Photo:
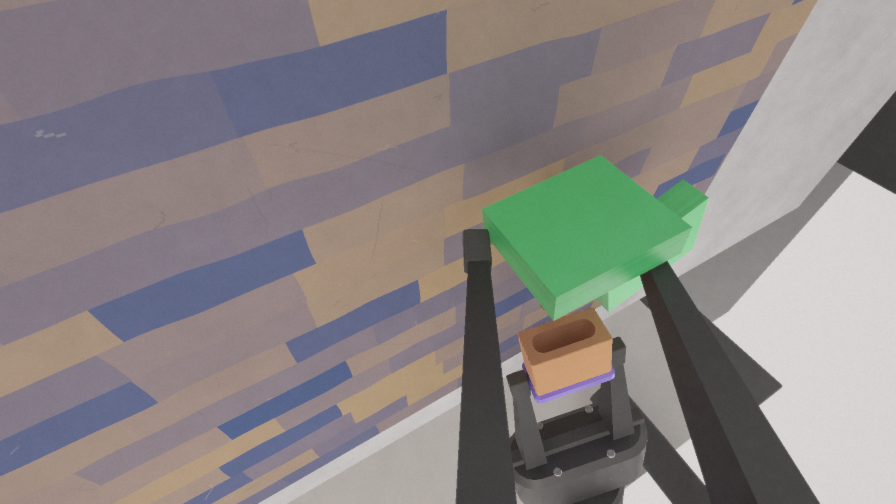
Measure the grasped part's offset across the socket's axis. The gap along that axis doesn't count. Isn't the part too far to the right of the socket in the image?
Yes
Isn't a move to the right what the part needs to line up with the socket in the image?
No
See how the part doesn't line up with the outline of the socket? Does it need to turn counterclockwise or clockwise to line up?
clockwise
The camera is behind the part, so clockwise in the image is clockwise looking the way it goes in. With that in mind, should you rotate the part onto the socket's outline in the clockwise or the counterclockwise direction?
Rotate it in the clockwise direction.
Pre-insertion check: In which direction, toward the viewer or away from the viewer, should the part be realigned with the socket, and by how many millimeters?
Toward the viewer, 2.0 mm
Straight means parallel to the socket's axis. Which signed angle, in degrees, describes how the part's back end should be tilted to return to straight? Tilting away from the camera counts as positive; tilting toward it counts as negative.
+4°
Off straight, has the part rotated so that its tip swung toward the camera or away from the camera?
Away from the camera
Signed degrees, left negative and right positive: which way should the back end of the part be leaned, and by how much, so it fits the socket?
-7°
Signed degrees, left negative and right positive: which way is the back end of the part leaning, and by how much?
+7°
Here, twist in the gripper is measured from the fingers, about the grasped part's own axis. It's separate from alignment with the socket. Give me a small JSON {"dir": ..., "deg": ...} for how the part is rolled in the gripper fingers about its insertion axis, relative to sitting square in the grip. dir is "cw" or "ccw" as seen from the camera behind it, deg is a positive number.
{"dir": "ccw", "deg": 26}
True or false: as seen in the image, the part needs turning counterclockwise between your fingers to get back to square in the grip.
False
